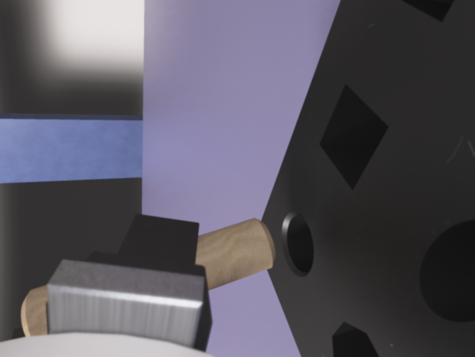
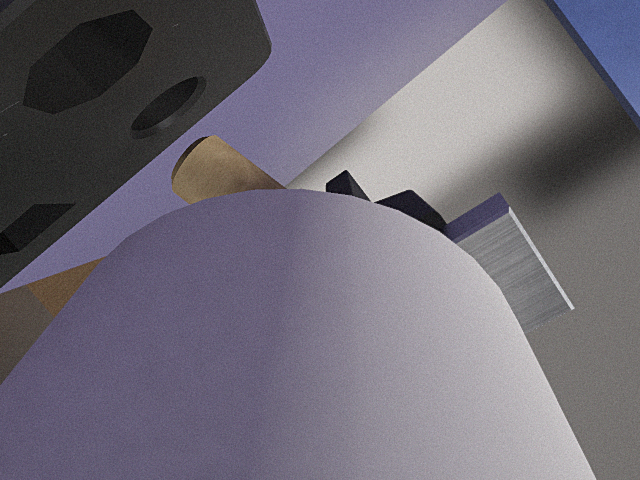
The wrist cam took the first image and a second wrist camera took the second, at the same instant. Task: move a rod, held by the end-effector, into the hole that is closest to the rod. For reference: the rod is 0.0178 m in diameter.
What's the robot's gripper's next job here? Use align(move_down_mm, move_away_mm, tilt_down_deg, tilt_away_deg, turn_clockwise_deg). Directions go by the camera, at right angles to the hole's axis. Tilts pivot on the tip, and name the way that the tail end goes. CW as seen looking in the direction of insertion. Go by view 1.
align(2.3, 3.4, -12, -9, 0)
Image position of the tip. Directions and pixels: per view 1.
[267, 240]
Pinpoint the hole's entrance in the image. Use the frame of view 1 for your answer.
[296, 244]
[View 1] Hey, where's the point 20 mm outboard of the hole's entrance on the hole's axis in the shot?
[245, 250]
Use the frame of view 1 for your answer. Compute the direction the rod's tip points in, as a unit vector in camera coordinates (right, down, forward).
[0.93, -0.27, 0.23]
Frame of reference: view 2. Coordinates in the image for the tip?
[189, 159]
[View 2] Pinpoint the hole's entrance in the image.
[169, 108]
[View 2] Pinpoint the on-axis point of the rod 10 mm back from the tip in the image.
[221, 183]
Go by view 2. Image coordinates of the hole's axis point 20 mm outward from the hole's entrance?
[220, 171]
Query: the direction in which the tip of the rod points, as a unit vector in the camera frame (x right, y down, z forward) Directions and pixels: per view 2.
[-0.80, -0.60, 0.02]
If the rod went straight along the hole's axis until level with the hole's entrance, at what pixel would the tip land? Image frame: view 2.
[156, 119]
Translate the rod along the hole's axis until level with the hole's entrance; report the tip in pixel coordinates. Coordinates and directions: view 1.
[299, 237]
